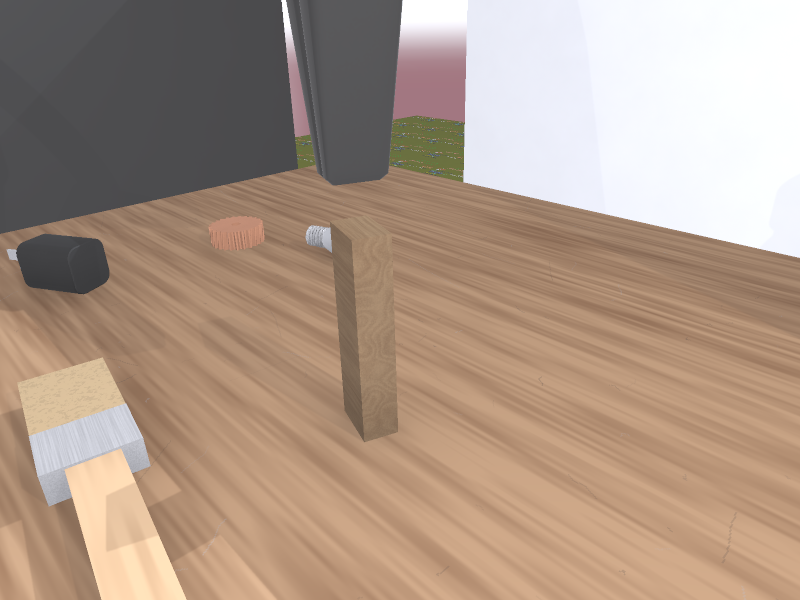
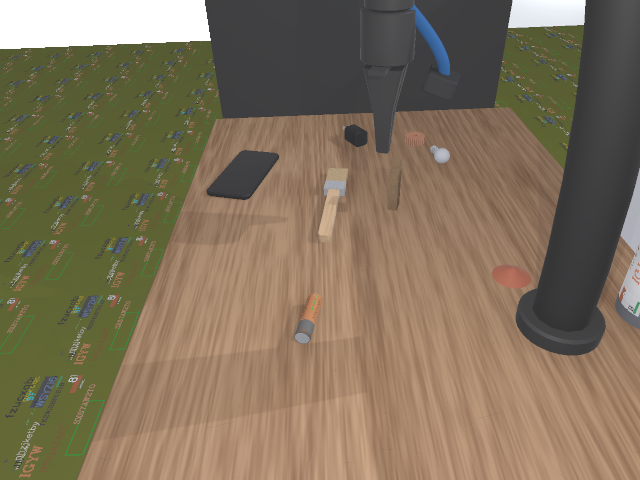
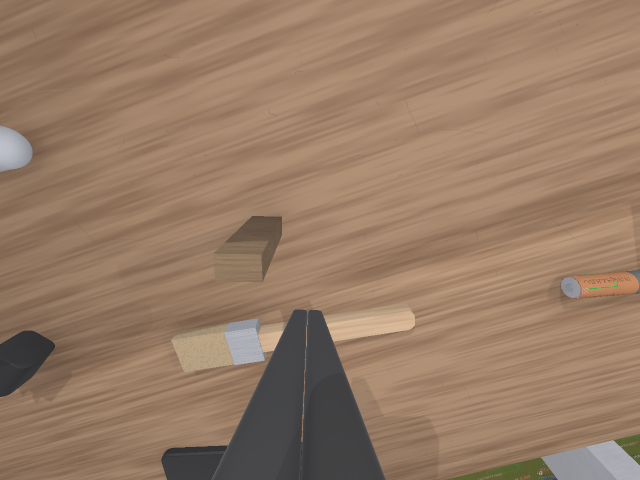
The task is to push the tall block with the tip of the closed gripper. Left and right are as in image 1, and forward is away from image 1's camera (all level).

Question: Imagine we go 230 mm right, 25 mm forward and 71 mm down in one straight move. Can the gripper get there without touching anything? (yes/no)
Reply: yes
